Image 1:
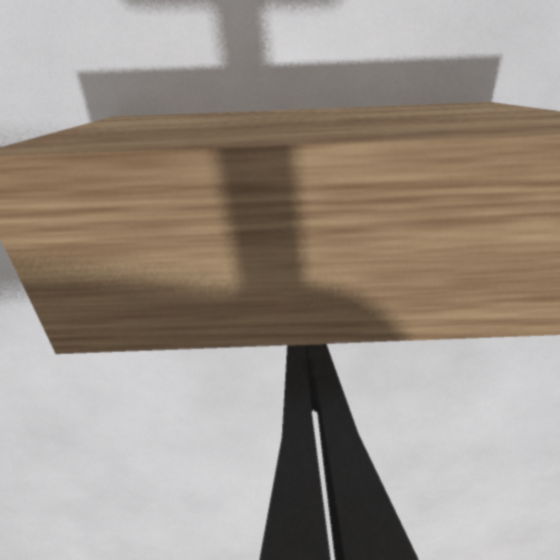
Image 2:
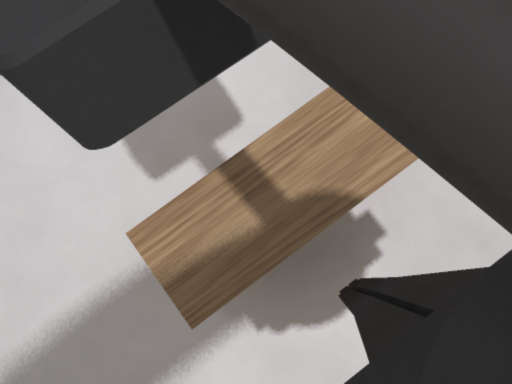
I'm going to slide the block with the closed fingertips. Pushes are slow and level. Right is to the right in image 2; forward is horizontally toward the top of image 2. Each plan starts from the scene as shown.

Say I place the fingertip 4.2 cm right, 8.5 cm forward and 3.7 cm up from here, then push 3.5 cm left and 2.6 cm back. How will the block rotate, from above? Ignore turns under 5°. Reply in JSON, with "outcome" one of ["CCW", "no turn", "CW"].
{"outcome": "CW"}

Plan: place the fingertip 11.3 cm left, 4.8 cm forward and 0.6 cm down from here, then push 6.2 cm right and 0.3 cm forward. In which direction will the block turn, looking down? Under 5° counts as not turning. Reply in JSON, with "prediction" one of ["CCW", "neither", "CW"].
{"prediction": "CCW"}

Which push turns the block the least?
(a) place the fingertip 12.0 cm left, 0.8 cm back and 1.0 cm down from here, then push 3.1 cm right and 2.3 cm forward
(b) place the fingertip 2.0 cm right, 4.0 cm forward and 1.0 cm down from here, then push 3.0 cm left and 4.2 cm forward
(a)

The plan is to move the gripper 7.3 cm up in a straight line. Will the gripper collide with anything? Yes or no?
No

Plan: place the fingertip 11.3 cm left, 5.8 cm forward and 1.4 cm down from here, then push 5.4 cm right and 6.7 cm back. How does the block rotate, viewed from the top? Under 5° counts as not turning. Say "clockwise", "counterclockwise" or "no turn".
counterclockwise

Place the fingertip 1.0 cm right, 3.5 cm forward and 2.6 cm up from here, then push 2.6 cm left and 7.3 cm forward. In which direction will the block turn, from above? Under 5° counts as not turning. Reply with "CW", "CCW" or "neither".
CCW

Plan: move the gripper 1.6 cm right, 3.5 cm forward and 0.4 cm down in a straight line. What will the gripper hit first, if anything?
Nothing

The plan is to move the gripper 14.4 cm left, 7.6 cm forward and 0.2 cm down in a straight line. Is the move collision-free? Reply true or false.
false

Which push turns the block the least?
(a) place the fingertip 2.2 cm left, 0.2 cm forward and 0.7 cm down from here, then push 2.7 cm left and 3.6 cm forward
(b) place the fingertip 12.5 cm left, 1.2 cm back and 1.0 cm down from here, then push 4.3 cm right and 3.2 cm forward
(b)

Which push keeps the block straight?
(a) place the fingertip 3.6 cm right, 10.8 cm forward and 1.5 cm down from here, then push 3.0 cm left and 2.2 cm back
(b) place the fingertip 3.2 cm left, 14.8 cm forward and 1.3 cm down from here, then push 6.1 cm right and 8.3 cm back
(a)

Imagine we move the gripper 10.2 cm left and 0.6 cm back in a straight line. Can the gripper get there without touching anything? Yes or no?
No
